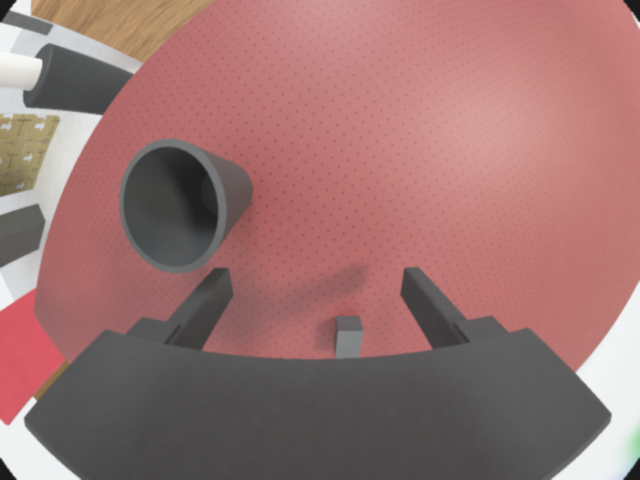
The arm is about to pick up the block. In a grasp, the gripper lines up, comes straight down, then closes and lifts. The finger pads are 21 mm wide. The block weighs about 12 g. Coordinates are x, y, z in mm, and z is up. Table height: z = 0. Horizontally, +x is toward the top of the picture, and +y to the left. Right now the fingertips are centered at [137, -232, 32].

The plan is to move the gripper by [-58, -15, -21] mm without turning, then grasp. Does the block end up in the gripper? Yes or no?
Yes

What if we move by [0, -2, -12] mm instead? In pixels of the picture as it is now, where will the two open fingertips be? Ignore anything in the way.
[240, 273] and [398, 273]

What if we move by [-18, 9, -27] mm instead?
[235, 286] and [375, 287]
